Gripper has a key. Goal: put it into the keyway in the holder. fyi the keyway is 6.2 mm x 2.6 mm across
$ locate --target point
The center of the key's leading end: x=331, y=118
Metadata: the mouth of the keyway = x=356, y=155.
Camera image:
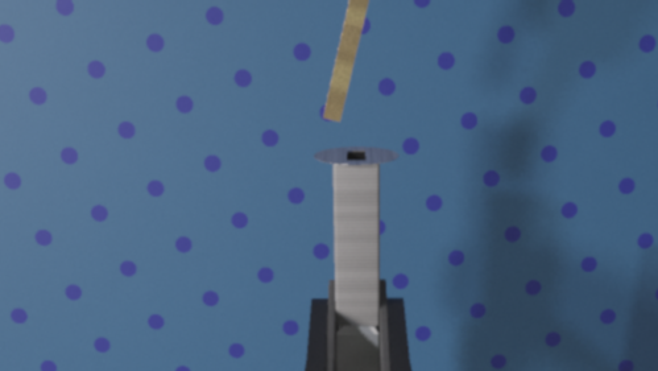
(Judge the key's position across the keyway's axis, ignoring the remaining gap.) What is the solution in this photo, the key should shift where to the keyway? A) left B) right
B
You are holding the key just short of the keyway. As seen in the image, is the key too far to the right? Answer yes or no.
No
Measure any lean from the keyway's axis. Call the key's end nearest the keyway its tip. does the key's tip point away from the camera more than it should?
yes
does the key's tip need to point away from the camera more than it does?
no
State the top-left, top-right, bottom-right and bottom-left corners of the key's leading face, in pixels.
x=323, y=114, x=340, y=118, x=340, y=122, x=323, y=118
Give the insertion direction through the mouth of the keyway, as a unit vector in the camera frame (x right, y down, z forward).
[0.01, 0.93, 0.37]
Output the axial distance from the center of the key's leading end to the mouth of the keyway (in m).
0.005 m
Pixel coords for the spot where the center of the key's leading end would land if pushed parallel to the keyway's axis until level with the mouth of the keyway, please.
x=332, y=155
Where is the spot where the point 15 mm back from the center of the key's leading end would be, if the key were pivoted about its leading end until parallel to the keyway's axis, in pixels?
x=329, y=5
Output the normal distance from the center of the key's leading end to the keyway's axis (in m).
0.003 m
